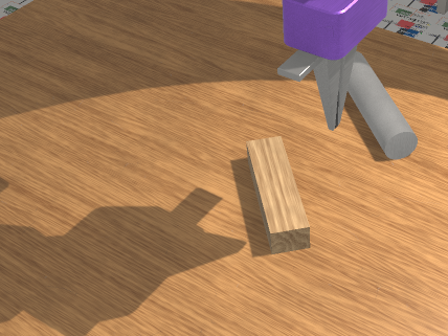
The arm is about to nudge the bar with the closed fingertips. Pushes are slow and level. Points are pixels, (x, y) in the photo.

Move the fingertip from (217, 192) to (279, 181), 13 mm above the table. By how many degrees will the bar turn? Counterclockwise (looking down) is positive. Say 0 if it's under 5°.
-25

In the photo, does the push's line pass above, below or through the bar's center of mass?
Above it

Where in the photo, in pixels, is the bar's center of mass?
(276, 192)

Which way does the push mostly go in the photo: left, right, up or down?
right
